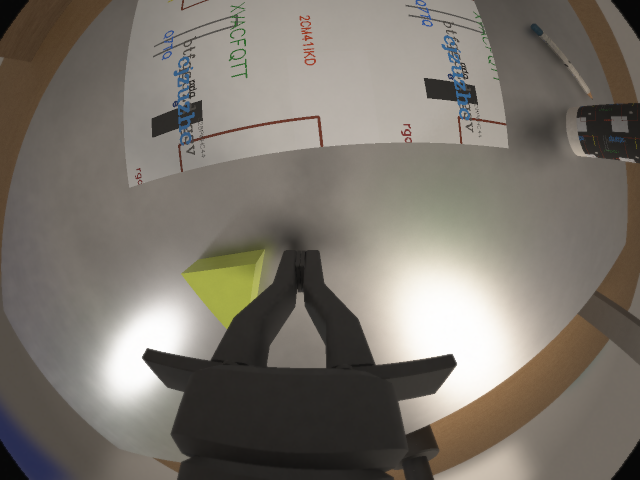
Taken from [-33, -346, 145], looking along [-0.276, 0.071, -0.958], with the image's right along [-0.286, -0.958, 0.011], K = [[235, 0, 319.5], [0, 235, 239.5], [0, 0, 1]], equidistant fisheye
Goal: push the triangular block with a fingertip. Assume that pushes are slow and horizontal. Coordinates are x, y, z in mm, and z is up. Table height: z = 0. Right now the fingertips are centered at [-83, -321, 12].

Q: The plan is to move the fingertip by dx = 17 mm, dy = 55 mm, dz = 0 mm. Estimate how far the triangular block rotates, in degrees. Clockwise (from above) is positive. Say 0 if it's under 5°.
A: -66

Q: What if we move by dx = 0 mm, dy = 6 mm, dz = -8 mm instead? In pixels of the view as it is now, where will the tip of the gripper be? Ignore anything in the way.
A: [293, 261]

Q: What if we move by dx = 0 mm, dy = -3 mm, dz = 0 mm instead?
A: [307, 262]

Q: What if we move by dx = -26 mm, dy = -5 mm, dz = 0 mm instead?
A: [322, 296]

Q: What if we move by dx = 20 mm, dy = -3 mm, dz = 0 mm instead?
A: [296, 232]

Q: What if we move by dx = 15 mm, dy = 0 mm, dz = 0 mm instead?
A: [294, 240]

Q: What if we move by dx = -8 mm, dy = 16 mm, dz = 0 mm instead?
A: [281, 280]
